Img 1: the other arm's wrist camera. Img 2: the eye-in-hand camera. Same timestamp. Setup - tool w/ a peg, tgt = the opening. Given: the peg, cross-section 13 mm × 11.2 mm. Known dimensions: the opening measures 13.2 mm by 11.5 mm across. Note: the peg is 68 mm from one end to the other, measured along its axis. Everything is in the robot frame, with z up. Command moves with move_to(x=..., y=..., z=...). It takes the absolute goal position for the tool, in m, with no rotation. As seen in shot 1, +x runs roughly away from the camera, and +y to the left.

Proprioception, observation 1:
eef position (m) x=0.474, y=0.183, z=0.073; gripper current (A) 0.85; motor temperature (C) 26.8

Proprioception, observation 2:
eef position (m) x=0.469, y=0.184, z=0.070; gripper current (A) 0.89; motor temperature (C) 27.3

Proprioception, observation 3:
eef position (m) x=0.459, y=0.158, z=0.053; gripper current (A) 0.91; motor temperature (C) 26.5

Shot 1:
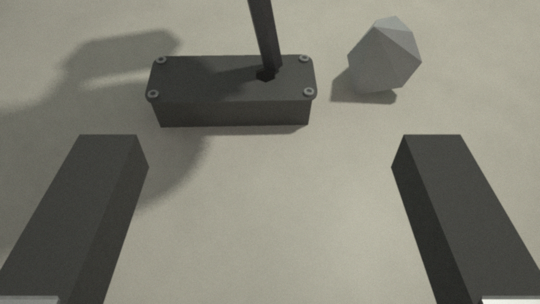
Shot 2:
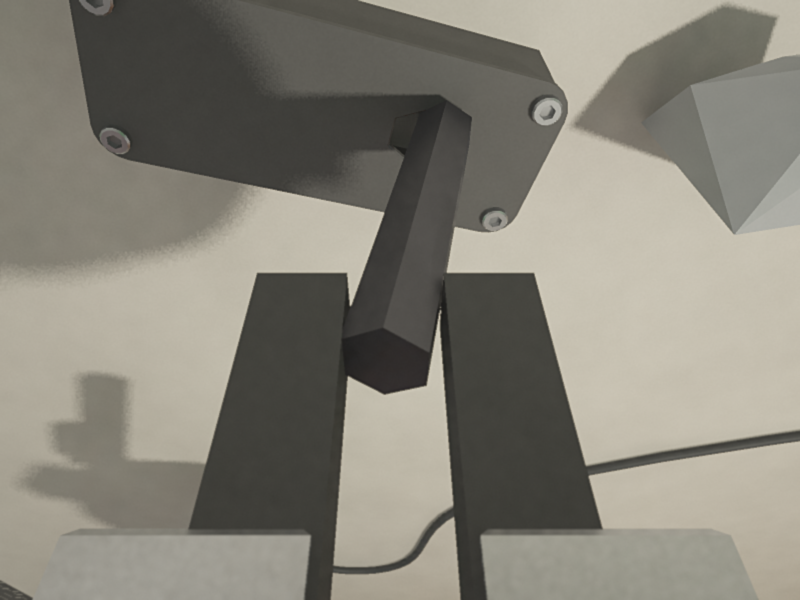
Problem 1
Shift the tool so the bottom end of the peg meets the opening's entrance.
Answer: move_to(x=0.454, y=0.163, z=0.050)
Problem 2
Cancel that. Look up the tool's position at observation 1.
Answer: x=0.474, y=0.183, z=0.073
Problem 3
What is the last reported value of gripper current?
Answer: 0.91 A
